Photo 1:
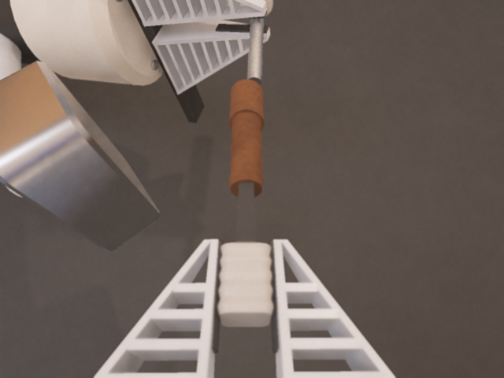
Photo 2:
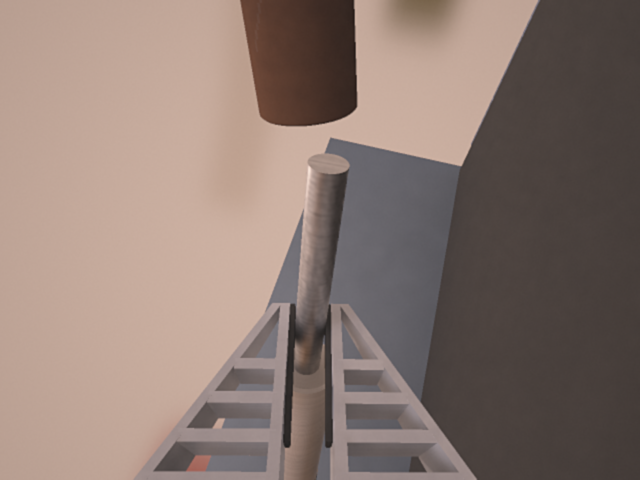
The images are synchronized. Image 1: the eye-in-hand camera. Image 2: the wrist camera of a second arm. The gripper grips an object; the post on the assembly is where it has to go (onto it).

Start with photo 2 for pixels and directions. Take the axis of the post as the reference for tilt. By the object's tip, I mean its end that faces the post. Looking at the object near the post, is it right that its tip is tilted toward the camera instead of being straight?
Yes
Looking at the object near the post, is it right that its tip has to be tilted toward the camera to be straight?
No
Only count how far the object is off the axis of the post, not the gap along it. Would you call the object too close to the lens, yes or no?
Yes
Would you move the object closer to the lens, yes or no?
No
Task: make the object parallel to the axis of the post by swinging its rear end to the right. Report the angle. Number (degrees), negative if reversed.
10
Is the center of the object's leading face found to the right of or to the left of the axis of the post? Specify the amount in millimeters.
Left, 3.0 mm
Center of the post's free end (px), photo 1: (254, 82)
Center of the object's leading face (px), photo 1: (246, 92)
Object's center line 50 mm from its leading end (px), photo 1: (246, 213)
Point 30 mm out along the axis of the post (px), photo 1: (251, 151)
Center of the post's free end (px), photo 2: (328, 163)
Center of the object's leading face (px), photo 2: (308, 110)
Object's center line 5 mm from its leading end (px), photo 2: (304, 63)
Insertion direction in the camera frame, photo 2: [-0.09, 0.77, 0.63]
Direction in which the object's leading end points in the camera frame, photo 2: [0.08, 0.82, 0.57]
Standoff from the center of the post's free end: 7.5 mm
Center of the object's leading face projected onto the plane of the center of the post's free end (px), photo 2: (304, 168)
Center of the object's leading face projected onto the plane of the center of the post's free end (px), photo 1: (247, 77)
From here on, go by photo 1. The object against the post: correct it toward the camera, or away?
away
